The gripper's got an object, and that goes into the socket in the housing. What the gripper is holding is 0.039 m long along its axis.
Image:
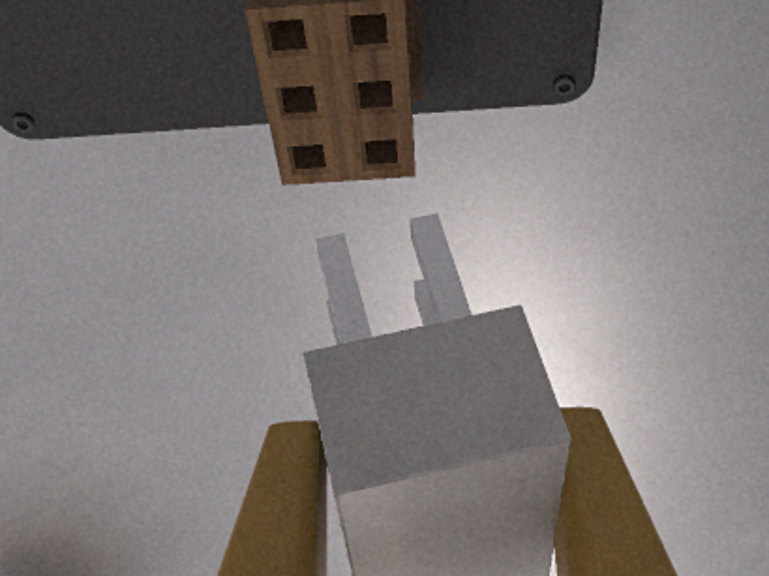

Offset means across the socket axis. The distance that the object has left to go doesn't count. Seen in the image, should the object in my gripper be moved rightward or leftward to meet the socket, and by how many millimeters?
Leftward, 6.5 mm
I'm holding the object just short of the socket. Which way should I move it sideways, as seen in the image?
Left.
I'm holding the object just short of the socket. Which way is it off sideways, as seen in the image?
Right.
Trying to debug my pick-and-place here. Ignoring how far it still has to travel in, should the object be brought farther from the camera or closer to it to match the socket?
Farther
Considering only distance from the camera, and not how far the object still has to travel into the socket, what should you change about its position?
Move it farther from the camera
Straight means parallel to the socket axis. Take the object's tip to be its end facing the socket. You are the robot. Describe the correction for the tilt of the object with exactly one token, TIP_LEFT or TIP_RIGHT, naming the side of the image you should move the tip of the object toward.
TIP_RIGHT
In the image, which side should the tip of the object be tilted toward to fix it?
Right
